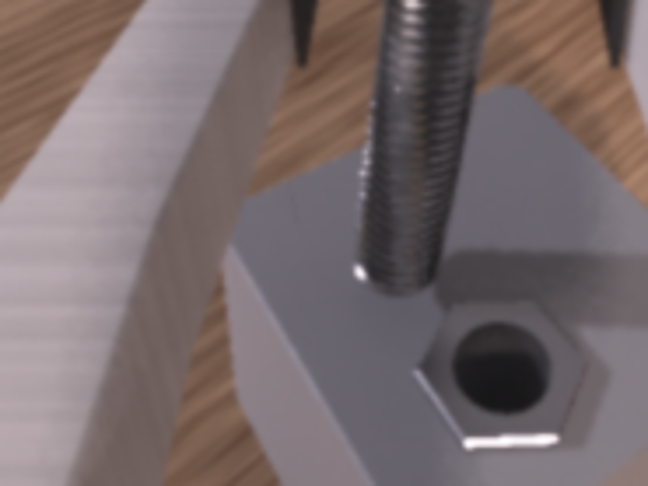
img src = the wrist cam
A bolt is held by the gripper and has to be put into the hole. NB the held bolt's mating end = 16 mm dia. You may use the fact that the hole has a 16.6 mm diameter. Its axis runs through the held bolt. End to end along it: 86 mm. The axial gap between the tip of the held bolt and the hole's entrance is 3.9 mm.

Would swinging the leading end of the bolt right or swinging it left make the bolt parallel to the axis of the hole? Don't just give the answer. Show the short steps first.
Leading end at (396, 260)
50 mm back along its center line: (431, 46)
If it were straight, that would be at (405, 44)
The difference has a component of 25.4 px right
At about 6.71 px/mm, that's 25.4 / 6.71 = 3.8 mm
Its tail end leans asin(3.8 / 50) = 4° that way, so its leading end points left
Answer: right
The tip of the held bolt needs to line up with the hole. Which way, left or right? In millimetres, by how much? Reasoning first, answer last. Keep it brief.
Leading end at (396, 260), hole at (502, 366)
Gap along the axis ≈ 3.9 mm
Pushed straight in, it lands at (396, 274)
Its miss has a component of 113.5 px left
Scale that way ≈ 5.85 px/mm
Offset = 113.5 / 5.85 = 19.4 mm
Answer: 19.4 mm right
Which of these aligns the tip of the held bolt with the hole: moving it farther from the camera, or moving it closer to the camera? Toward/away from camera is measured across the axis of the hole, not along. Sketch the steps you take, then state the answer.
Leading end at (396, 260), hole at (502, 366)
Gap along the axis ≈ 3.9 mm
Pushed straight in, it lands at (396, 274)
Its miss has a component of 81.8 px farther from the camera
Scale that way ≈ 5.18 px/mm
Offset = 81.8 / 5.18 = 15.8 mm
Answer: closer
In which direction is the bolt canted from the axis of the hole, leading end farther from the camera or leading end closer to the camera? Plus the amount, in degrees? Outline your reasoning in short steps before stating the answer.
If it were straight, the bolt would be seen about 37° from end-on
It's seen about 38° from end-on
Its tail end leans 38 - 37 = 1° farther from the camera, so its leading end points closer to the camera
Answer: 1° closer
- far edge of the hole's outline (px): (503, 322)
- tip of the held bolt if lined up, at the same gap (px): (504, 352)
